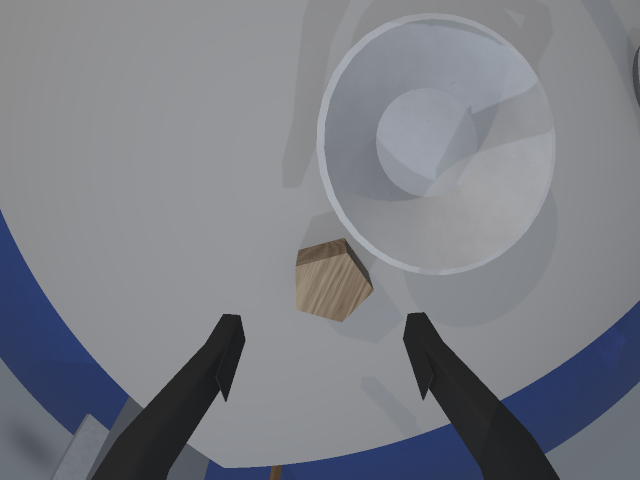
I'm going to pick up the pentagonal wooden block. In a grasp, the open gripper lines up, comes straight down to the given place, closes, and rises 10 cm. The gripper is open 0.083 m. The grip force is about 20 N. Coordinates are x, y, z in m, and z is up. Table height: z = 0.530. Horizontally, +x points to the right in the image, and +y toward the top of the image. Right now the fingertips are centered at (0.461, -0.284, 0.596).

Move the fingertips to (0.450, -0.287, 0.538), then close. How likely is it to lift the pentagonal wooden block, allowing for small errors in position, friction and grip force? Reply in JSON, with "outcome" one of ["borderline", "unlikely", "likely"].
{"outcome": "borderline"}

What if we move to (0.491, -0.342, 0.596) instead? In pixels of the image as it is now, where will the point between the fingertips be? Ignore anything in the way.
(371, 395)

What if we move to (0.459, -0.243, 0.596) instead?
(320, 255)

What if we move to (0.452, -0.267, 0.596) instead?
(306, 301)

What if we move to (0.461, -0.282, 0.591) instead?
(324, 320)
